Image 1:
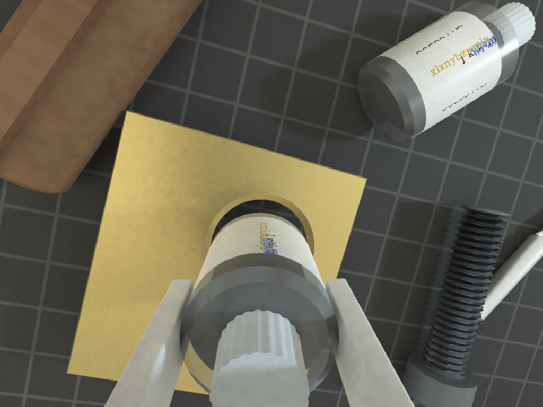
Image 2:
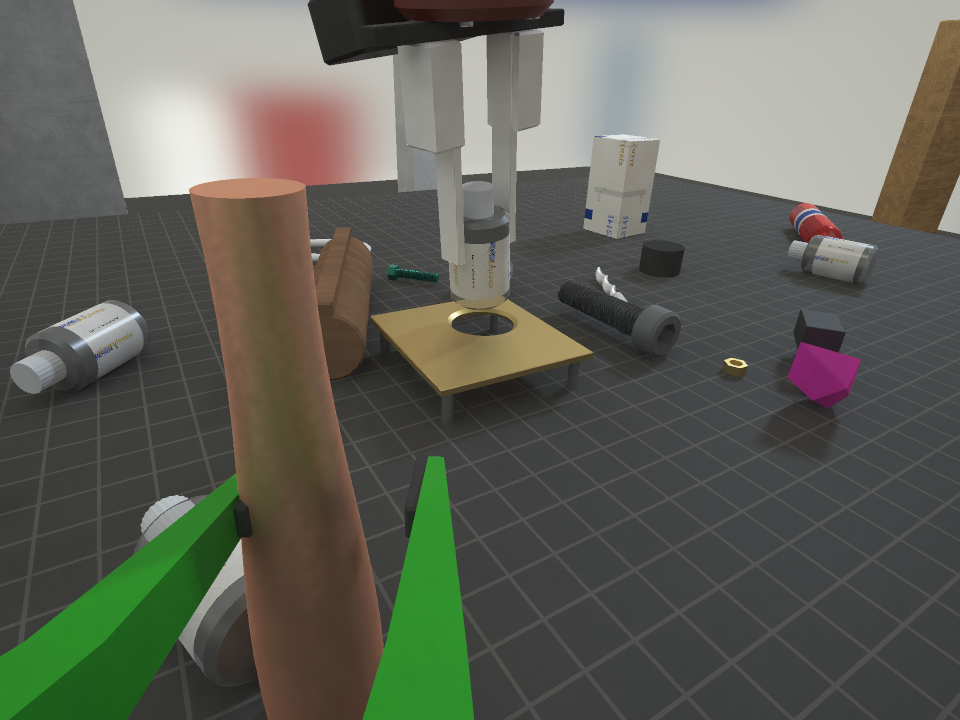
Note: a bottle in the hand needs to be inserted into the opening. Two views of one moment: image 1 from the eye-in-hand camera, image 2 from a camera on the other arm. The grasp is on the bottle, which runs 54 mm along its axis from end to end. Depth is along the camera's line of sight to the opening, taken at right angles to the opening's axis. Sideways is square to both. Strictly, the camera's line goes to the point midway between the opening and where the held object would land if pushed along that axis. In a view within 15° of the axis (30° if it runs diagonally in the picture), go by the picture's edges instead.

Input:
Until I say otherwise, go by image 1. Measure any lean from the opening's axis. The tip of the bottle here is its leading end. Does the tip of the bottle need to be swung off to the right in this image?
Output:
No.
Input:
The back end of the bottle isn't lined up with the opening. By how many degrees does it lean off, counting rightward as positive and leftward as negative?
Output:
-8°
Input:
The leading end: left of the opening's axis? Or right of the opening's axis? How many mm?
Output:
left, 1.7 mm
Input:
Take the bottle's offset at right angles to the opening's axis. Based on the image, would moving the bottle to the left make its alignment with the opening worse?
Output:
Yes
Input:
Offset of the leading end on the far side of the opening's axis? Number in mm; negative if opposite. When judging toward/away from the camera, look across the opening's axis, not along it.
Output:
-1.1
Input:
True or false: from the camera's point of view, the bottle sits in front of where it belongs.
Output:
True
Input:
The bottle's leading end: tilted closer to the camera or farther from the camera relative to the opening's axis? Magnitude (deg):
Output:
0°
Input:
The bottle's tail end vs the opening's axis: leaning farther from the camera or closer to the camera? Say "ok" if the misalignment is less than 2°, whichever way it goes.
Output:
ok
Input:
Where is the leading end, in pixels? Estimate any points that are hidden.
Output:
(259, 260)
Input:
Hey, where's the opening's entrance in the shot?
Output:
(260, 248)
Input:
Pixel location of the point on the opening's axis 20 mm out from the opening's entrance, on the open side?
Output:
(270, 268)
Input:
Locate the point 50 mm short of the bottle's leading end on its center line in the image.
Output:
(259, 376)
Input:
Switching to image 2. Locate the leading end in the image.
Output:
(480, 297)
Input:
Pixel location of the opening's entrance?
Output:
(482, 321)
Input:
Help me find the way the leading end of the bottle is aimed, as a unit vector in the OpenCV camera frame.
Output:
[0.02, 0.82, 0.58]
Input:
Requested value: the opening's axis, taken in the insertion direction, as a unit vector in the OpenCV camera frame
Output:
[-0.03, 0.89, 0.46]
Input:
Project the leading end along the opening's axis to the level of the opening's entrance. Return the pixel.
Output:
(479, 321)
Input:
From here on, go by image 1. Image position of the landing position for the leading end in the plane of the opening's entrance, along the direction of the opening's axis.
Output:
(254, 247)
